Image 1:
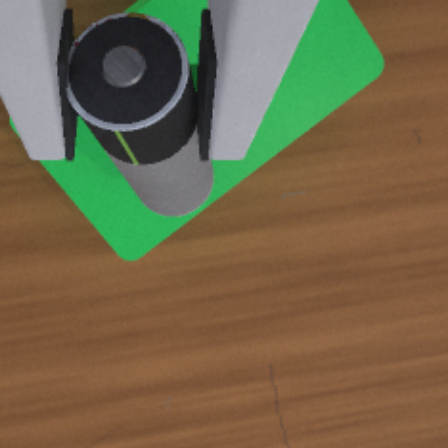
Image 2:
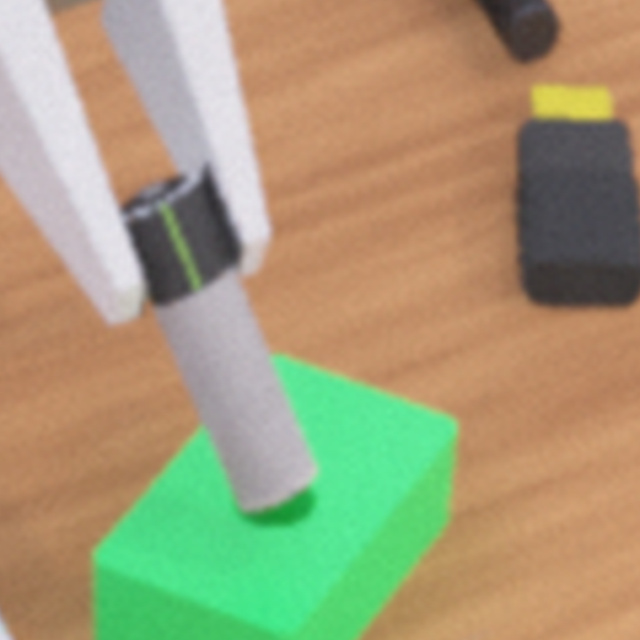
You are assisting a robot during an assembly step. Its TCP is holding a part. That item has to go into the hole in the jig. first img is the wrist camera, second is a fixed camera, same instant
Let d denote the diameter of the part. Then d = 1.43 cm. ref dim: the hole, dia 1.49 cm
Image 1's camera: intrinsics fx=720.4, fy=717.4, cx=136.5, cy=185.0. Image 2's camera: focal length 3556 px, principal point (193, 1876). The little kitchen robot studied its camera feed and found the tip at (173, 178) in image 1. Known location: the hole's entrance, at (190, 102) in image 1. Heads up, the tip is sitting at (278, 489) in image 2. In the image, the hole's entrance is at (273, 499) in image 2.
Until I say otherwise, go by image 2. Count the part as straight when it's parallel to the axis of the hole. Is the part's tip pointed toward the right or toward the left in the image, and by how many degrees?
Toward the right, 26°

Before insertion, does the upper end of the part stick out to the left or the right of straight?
left

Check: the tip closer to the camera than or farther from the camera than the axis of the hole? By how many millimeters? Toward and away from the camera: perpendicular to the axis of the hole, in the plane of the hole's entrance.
13 mm closer

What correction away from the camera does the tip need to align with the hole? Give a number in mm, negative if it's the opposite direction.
13

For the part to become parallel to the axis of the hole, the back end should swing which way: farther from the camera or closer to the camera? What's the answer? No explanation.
closer

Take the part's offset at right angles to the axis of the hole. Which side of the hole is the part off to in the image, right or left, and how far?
Right, 1 mm

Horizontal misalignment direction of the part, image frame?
right
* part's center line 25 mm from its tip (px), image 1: (154, 136)
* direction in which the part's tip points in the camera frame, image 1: [0.16, 0.23, 0.96]
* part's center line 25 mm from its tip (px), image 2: (217, 345)
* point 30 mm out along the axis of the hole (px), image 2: (281, 344)
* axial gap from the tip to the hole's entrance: 12 mm
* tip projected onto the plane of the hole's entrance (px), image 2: (275, 549)
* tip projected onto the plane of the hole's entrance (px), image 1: (163, 163)

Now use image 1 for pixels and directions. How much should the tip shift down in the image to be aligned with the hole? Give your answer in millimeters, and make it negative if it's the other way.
-12

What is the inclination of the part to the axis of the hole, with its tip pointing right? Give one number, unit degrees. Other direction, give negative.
15

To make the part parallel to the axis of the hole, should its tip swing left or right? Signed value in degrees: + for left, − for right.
15
